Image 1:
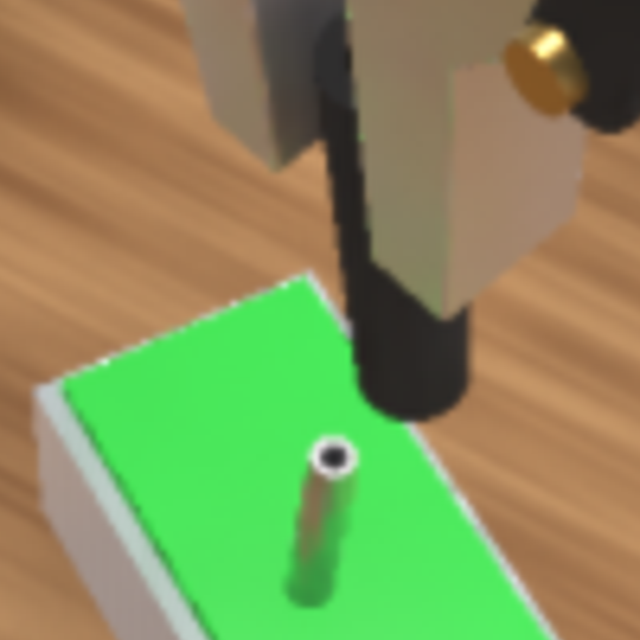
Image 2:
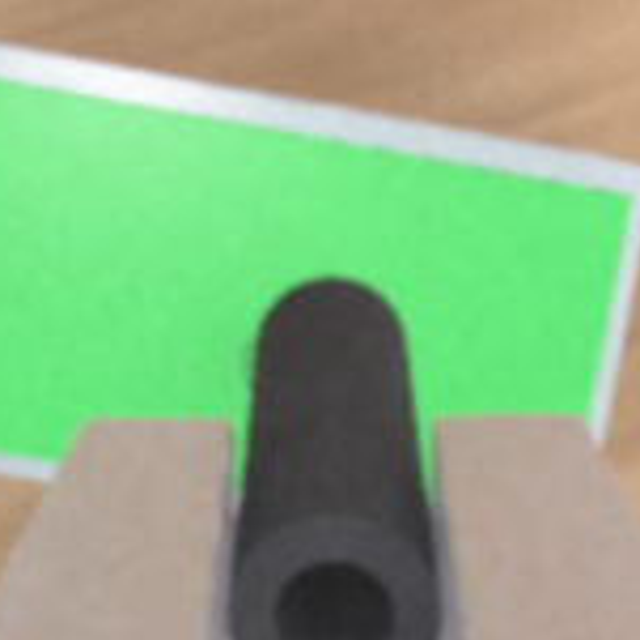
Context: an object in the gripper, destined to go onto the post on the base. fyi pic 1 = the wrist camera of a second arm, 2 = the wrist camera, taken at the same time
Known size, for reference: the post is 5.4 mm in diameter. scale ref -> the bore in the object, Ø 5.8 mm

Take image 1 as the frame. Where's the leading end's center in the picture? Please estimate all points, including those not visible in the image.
[413, 373]
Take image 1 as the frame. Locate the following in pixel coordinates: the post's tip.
[334, 456]
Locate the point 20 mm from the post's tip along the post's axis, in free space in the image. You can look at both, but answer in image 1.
[357, 333]
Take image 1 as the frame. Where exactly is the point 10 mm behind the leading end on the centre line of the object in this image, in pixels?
[407, 311]
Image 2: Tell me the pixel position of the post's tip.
[295, 420]
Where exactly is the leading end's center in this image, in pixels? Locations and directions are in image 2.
[331, 348]
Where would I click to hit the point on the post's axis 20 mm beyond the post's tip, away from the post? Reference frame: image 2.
[321, 479]
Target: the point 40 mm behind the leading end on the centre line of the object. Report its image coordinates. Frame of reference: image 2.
[334, 598]
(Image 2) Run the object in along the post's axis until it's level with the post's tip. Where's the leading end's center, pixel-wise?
[318, 328]
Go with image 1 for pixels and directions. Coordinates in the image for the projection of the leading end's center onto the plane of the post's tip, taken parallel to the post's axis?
[399, 431]
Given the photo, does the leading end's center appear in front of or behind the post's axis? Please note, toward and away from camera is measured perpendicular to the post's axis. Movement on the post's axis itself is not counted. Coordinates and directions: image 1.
behind
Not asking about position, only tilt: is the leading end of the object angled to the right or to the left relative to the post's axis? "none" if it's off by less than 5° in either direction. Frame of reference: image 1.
right
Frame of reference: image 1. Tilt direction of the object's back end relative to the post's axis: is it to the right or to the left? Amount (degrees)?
left, 10°
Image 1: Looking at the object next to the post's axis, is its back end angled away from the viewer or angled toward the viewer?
toward
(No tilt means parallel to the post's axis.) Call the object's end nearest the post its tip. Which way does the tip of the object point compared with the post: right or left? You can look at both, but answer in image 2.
Right
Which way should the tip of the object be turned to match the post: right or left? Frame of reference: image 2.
Left
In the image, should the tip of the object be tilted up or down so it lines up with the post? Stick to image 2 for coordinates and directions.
down
